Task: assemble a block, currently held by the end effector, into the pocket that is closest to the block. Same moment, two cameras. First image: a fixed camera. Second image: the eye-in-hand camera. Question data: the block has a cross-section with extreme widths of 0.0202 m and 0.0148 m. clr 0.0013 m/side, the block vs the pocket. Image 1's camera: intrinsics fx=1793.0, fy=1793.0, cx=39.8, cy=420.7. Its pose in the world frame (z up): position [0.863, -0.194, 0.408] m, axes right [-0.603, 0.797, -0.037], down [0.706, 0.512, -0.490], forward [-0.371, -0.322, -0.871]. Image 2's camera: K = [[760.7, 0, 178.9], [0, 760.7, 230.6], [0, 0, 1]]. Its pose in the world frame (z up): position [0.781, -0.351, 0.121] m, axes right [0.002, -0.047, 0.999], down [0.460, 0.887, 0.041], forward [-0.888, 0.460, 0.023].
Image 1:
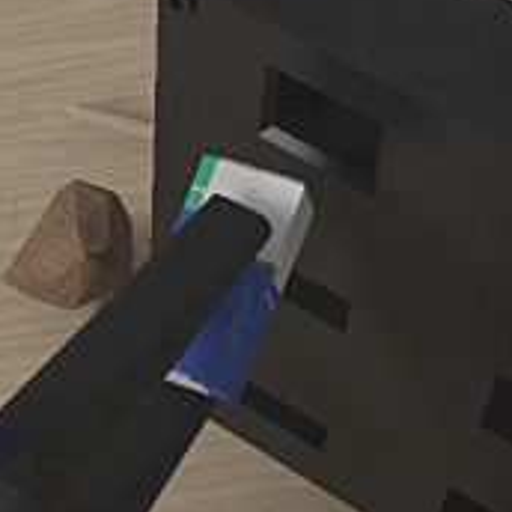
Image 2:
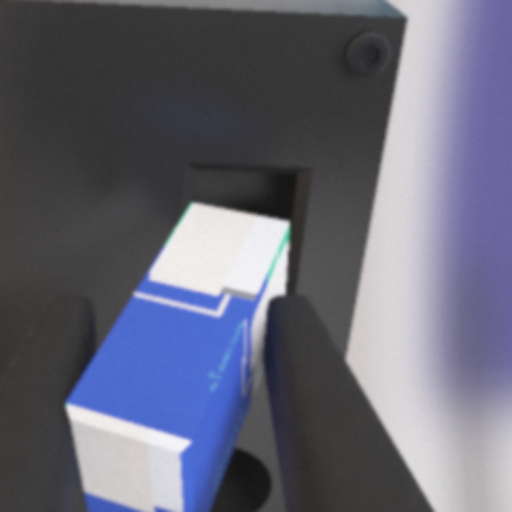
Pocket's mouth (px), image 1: [320, 131]
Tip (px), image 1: [261, 179]
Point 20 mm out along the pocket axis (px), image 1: [262, 200]
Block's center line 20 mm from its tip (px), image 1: [223, 275]
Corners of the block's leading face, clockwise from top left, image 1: [211, 153], [302, 181], [310, 203], [223, 176]
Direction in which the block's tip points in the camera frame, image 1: [0.38, -0.92, 0.09]
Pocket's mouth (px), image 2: [241, 236]
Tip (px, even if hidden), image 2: [240, 261]
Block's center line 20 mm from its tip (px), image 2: [195, 352]
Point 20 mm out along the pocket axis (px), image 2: [251, 299]
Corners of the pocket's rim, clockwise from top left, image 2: [195, 174], [299, 178], [284, 294], [188, 290]
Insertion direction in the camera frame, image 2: [0.00, -0.46, 0.89]
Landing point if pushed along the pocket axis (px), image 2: [234, 218]
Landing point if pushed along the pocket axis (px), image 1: [304, 128]

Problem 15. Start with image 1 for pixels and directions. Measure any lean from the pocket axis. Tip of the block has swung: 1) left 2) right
1

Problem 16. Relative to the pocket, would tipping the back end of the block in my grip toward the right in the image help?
No

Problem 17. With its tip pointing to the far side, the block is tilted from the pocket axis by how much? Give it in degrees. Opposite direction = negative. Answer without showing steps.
-16

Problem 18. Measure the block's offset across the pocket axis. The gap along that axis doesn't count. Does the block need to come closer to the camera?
Yes.

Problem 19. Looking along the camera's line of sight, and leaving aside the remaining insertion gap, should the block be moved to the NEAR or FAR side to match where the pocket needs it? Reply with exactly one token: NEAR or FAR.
NEAR

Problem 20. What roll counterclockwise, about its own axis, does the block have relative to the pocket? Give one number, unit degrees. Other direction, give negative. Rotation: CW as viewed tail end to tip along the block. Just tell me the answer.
3
